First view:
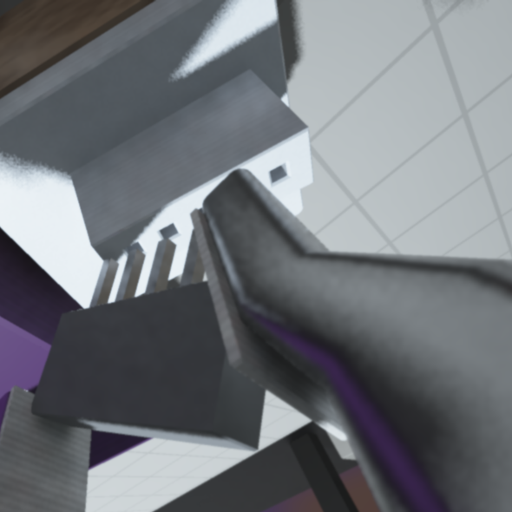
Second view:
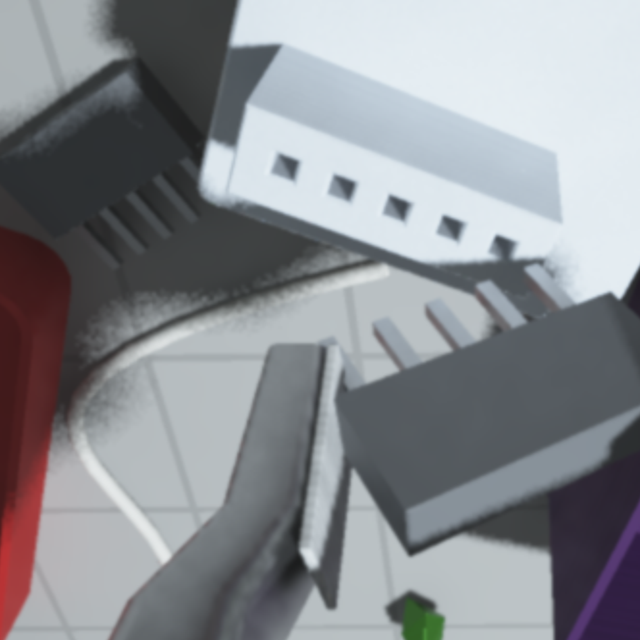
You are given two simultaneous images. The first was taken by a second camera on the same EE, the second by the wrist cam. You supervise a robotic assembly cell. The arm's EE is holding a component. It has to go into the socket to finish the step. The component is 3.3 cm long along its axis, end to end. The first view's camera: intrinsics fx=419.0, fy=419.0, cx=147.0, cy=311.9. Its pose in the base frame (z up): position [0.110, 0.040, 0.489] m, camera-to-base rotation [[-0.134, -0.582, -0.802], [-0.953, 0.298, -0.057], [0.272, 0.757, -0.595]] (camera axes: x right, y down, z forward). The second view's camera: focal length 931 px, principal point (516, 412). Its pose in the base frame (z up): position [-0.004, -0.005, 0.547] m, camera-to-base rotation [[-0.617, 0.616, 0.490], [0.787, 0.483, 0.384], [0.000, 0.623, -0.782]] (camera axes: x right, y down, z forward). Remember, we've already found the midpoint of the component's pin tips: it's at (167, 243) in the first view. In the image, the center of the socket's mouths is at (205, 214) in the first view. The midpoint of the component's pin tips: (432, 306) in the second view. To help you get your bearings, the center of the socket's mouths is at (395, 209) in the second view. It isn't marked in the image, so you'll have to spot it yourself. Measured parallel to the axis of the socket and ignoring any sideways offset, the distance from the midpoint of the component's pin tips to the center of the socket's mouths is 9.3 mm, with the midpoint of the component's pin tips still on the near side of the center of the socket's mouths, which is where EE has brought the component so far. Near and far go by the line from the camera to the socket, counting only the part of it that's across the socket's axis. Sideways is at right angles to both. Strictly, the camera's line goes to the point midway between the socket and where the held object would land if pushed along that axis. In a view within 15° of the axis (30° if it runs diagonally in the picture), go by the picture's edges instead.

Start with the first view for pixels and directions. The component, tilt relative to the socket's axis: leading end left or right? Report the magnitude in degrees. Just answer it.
Right, 32.9°
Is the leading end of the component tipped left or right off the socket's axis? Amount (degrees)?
Right, 32.9°
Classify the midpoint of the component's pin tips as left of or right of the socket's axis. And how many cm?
Left, 0.86 cm
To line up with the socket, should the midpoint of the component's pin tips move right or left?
Right
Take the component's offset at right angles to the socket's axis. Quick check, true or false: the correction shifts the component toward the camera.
False
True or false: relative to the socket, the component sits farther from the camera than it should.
False
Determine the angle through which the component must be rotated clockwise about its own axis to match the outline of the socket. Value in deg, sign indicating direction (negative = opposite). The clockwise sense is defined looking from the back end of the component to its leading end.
22.6
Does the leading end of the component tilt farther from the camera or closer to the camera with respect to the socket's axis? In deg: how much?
Closer, 3.0°
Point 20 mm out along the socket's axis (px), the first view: (246, 286)
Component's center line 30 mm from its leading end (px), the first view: (125, 411)
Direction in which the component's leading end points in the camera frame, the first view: [0.23, -0.90, 0.37]
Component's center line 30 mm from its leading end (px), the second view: (549, 451)
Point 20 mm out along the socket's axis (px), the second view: (379, 283)
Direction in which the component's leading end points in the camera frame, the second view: [-0.52, -0.65, 0.56]
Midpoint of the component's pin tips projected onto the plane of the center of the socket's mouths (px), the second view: (437, 273)
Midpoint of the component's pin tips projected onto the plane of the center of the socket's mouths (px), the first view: (152, 210)
